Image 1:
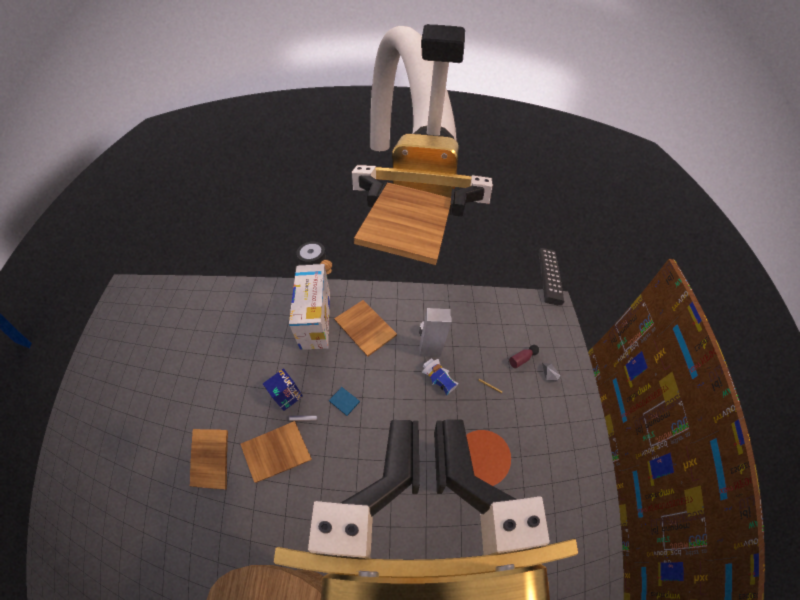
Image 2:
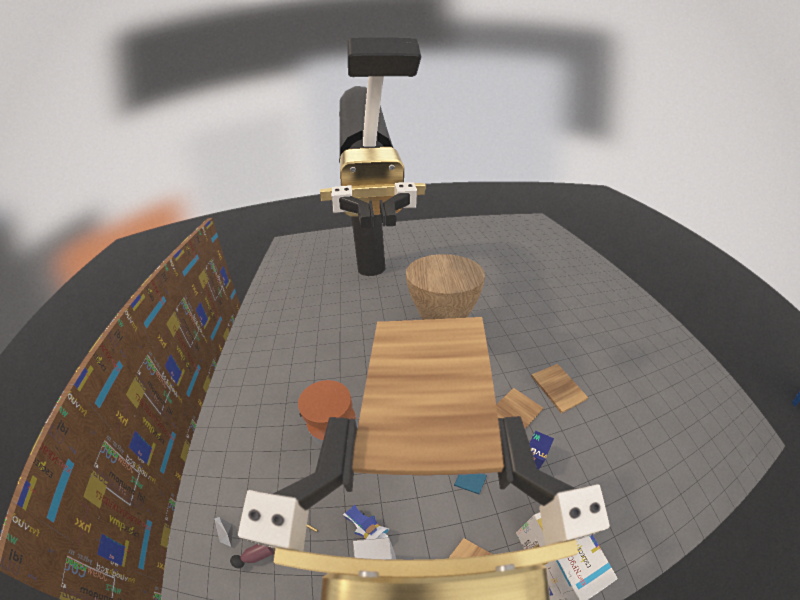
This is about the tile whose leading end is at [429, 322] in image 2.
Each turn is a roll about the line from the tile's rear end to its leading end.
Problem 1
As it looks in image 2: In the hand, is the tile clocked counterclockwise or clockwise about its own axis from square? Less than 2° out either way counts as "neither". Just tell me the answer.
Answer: counterclockwise
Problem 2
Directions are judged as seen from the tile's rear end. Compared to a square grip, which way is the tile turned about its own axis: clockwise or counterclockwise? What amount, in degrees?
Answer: counterclockwise, 7°
